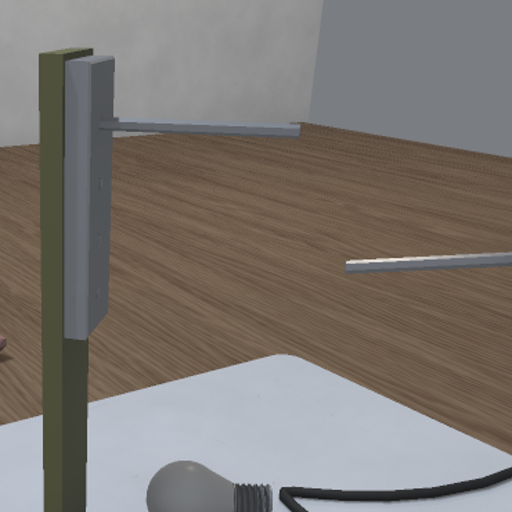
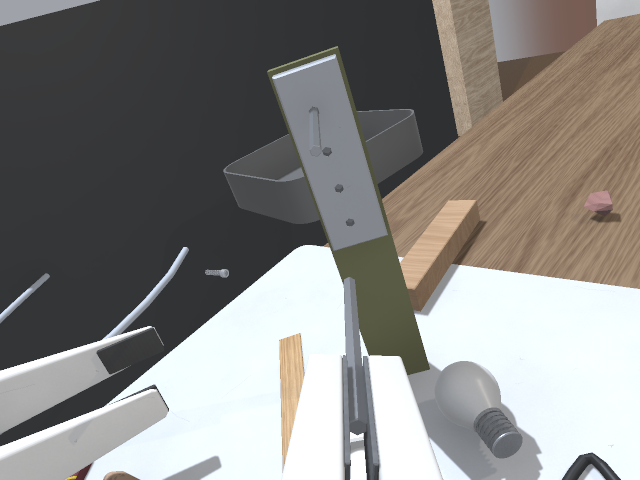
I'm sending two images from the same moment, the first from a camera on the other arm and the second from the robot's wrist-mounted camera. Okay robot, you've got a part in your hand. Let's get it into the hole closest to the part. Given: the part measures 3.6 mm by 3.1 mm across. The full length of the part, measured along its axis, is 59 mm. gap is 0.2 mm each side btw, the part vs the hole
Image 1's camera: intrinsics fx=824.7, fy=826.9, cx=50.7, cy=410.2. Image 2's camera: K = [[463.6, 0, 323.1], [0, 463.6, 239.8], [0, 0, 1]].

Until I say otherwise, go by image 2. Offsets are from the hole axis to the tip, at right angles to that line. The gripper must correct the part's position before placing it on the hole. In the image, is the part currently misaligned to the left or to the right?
To the left
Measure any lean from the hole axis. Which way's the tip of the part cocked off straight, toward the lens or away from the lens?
Away
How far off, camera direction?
1.8 mm too far from the camera.
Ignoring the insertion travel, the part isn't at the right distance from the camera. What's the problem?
It's too far from the camera.
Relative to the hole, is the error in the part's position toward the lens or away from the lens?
Away from the lens
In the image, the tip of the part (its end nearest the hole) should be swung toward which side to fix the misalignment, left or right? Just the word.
left
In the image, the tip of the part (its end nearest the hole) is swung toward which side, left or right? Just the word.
right
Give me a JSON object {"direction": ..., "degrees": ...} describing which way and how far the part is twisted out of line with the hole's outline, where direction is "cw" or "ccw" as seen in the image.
{"direction": "cw", "degrees": 19}
